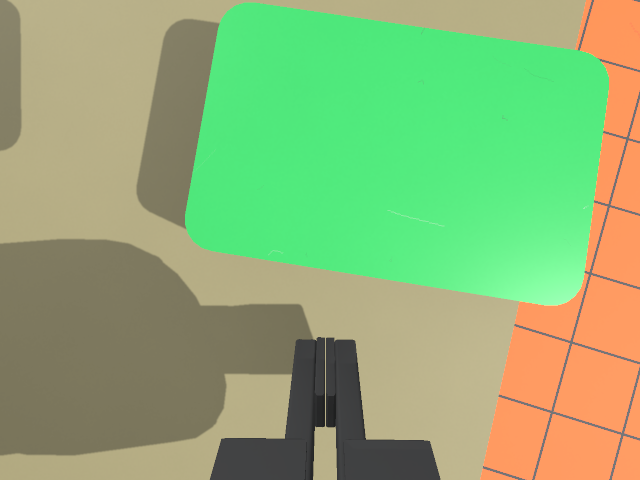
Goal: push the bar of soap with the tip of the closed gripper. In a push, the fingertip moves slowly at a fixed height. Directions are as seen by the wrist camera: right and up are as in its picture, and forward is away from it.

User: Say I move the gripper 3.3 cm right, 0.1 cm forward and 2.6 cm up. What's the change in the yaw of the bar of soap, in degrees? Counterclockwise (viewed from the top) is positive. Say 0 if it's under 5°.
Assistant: 17

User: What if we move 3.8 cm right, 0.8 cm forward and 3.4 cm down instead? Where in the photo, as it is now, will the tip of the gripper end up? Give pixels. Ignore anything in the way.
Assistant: [461, 465]

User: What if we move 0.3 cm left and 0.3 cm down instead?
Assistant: [314, 365]
